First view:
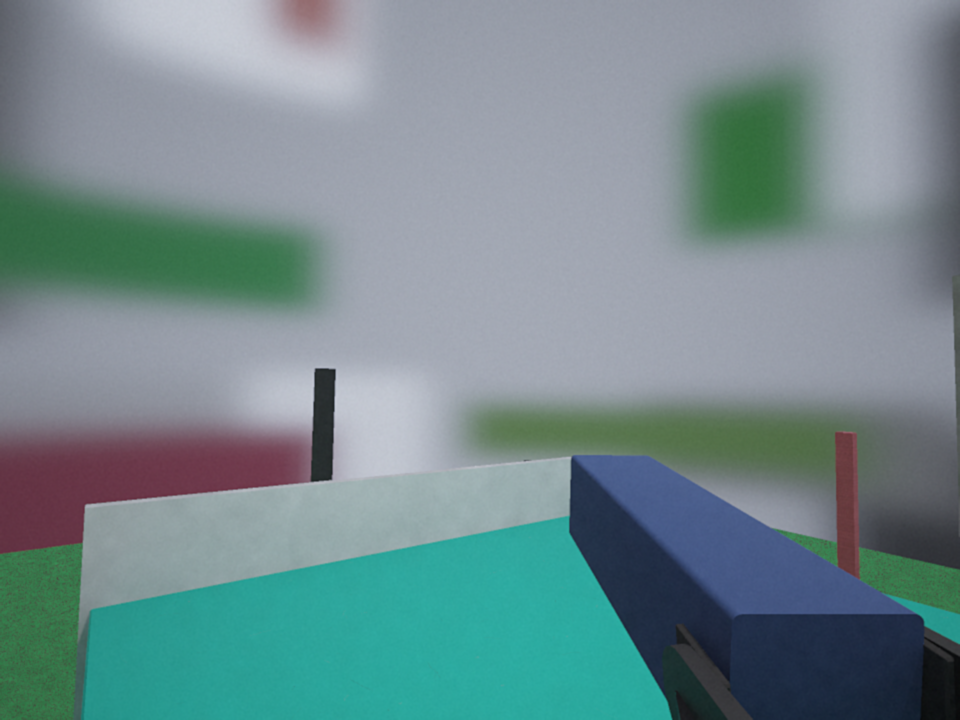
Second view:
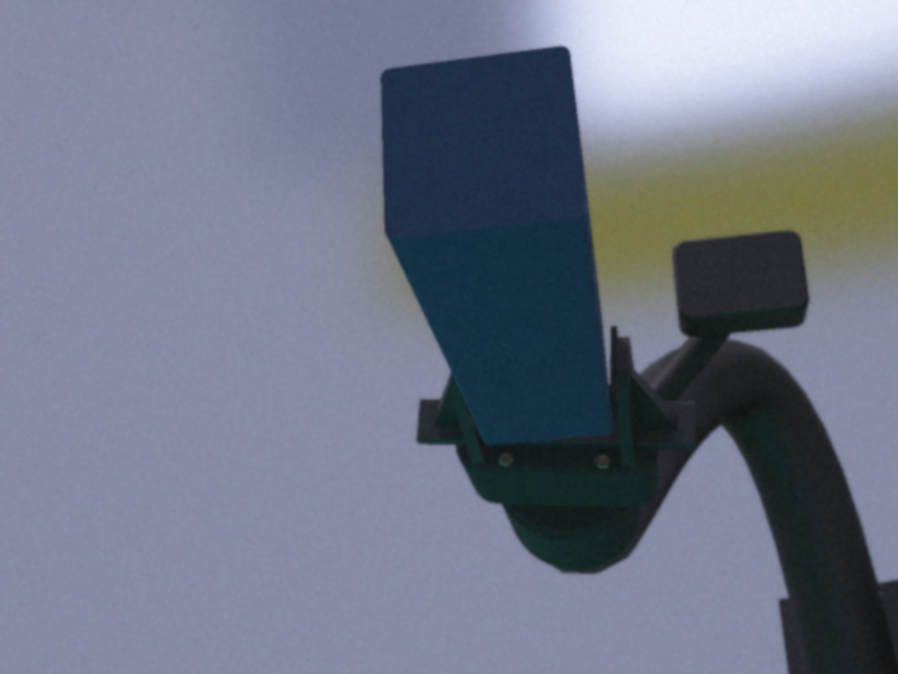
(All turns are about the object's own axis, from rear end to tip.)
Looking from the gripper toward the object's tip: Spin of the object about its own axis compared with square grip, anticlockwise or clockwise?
clockwise
